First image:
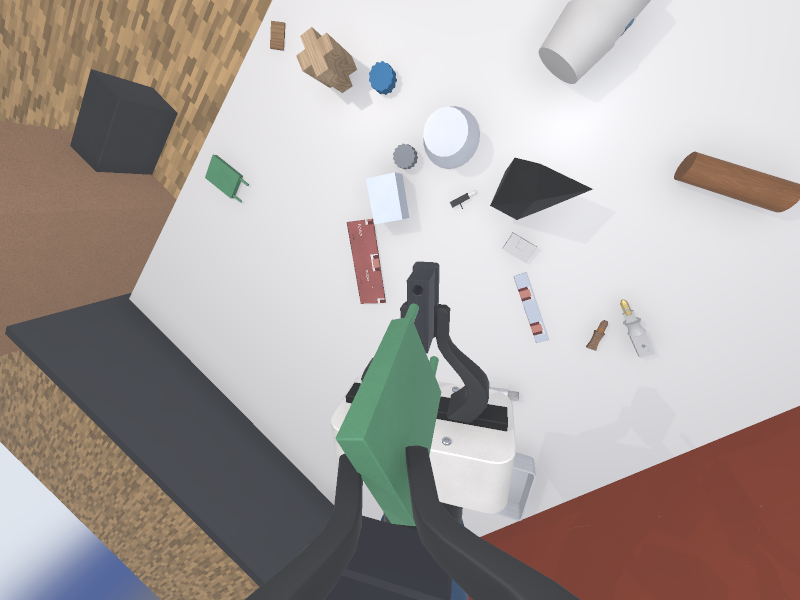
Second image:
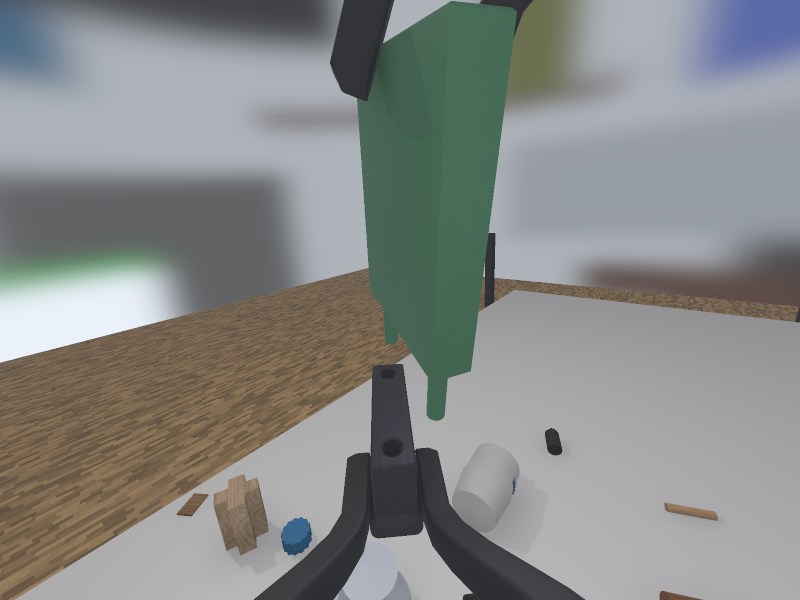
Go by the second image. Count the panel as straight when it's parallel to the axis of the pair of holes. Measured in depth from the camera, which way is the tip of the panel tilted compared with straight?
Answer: Away from the camera

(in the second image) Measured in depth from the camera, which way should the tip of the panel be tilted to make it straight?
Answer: Toward the camera

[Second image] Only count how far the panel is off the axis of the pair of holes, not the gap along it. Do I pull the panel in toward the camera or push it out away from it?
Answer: Push it out away from the camera, 1.1 mm.

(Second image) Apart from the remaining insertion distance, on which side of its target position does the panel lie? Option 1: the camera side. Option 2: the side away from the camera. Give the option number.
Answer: 1

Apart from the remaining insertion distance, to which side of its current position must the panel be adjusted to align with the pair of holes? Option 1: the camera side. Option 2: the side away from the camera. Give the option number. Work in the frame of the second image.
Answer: 2

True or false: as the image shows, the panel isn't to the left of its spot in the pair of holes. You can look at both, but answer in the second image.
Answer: True

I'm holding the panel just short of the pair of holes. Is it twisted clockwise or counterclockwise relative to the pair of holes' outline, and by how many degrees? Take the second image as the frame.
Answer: Counterclockwise, 17 degrees.

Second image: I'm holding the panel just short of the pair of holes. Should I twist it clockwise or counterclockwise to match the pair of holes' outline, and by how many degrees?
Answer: Clockwise, 17 degrees.

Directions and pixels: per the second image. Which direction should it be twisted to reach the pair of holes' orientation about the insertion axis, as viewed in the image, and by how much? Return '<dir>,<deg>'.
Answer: clockwise,17

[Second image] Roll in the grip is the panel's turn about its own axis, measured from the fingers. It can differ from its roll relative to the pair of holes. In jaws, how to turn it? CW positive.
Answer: +20°
